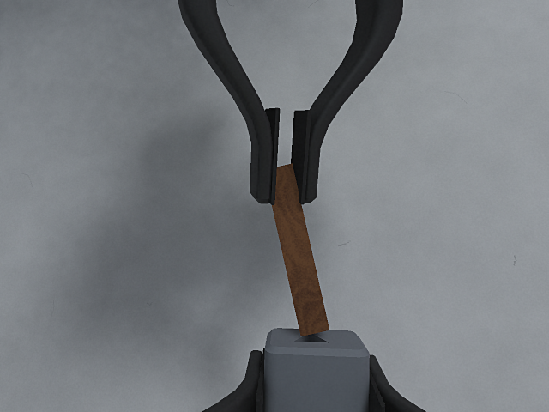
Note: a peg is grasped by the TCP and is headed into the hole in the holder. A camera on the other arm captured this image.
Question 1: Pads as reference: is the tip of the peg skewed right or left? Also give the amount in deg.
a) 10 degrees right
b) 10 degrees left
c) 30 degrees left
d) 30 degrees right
a

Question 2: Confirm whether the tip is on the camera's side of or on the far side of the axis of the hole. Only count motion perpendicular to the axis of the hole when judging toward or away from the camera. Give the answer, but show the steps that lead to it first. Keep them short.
Tip at (314, 330), hole at (310, 338)
Gap along the axis ≈ 1.4 mm
Pushed straight in, it lands at (314, 334)
Its miss has a component of 4.1 px away from the camera
Scale that way ≈ 0.98 px/mm
Offset = 4.1 / 0.98 = 4.2 mm
Answer: Far side

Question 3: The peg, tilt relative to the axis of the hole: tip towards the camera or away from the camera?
Away

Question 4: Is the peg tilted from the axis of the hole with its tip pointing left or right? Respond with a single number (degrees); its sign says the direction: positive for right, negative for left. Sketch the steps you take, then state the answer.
Tip at (314, 330)
50 mm back along its center line: (281, 182)
If it were straight, that would be at (317, 179)
The difference has a component of 35.9 px left
At about 2.99 px/mm, that's 35.9 / 2.99 = 12.0 mm
Its tail end leans asin(12.0 / 50) = 14° that way, so its tip points right
Answer: 14

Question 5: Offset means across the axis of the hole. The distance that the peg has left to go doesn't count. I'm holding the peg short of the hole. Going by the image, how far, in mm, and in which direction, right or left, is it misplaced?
1.1 mm, right

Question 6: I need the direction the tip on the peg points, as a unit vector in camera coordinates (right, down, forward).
[0.22, 0.98, -0.04]
